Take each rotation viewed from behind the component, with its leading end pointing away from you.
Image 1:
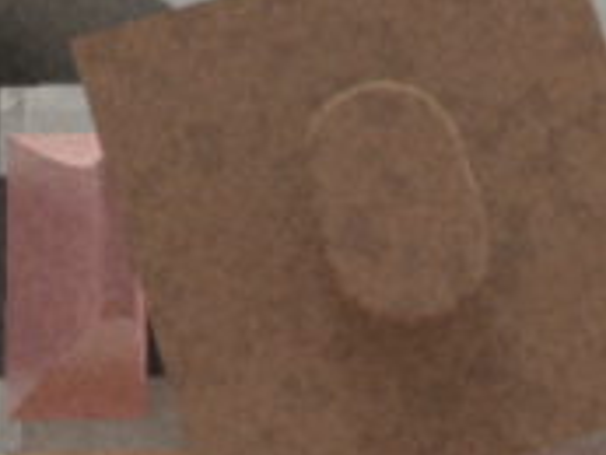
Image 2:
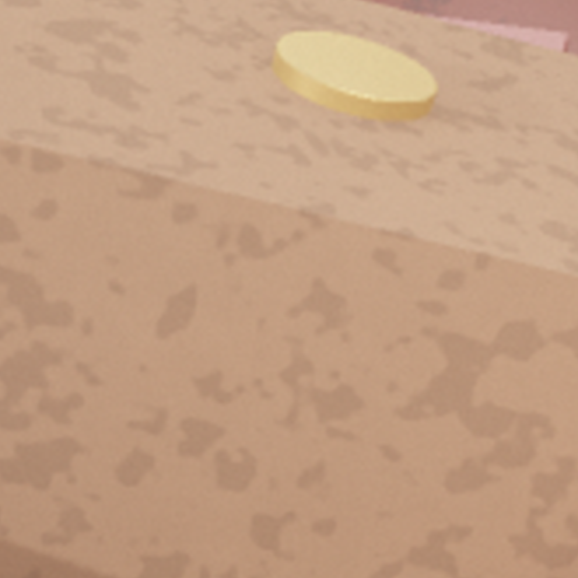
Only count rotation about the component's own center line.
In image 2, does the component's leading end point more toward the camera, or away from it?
away
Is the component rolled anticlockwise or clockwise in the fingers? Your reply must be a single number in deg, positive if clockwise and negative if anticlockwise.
16
